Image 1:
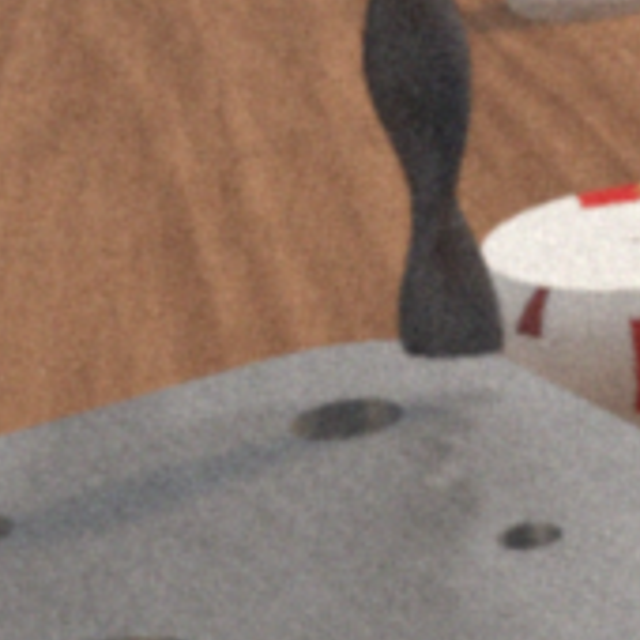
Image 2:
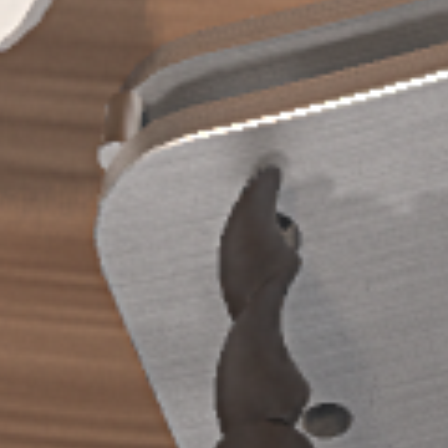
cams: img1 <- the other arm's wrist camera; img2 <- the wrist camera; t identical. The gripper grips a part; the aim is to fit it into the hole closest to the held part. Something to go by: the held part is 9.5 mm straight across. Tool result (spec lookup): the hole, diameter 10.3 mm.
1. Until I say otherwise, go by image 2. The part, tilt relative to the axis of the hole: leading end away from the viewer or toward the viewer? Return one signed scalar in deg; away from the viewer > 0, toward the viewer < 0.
1

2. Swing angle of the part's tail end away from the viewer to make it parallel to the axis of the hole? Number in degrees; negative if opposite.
1

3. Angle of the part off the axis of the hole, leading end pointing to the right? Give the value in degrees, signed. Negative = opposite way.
0

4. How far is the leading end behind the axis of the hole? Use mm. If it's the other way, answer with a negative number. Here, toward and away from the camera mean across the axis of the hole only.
-10.4

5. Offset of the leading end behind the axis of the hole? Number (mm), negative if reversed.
-10.4
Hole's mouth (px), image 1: [347, 418]
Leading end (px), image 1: [453, 350]
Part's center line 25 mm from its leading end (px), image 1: [418, 79]
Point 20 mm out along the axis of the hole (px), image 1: [311, 205]
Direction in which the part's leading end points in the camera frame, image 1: [0.08, 0.93, 0.36]
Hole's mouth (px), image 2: [261, 240]
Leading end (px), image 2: [258, 193]
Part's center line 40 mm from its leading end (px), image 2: [263, 395]
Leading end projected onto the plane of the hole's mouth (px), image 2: [258, 175]
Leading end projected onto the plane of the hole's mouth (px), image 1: [459, 394]

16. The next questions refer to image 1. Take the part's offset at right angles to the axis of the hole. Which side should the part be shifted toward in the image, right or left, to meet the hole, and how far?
Left, 10.3 mm

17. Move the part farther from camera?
No

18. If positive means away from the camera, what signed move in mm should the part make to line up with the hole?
-1.7 mm
